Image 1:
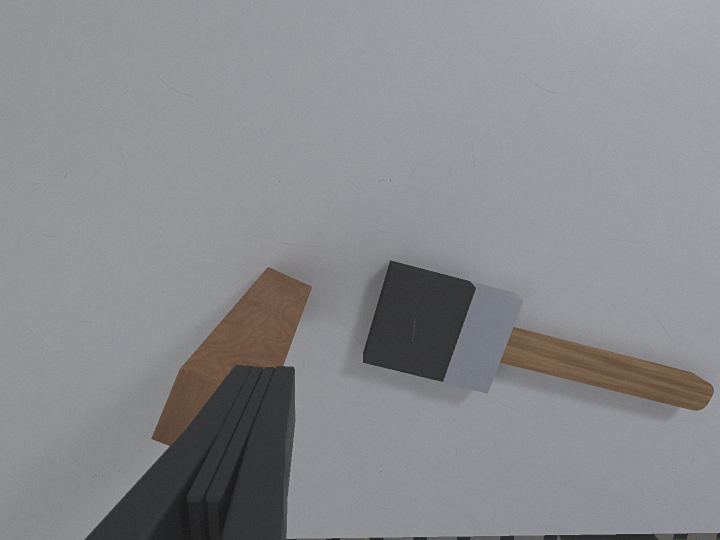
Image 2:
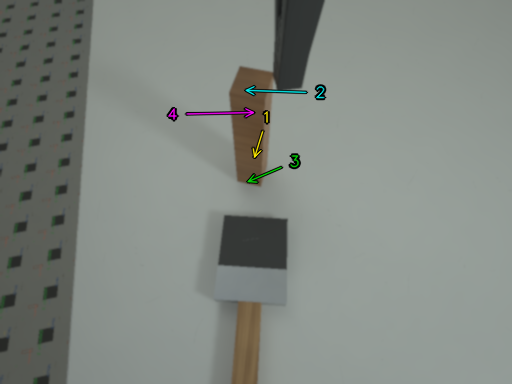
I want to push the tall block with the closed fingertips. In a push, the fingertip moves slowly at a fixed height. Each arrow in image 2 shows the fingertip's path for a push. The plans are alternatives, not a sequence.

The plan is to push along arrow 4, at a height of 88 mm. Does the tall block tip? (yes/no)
yes

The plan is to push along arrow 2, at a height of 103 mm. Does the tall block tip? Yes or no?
Yes
